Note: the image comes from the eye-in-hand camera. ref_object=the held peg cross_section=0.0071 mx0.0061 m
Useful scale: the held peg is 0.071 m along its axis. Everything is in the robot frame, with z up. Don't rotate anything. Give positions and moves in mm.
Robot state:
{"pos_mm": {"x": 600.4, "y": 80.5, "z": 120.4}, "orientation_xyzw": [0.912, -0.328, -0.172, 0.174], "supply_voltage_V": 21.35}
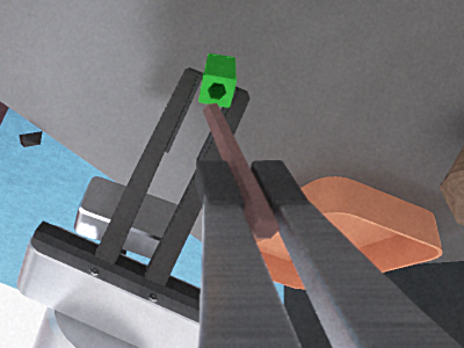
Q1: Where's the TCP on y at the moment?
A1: 80.5 mm
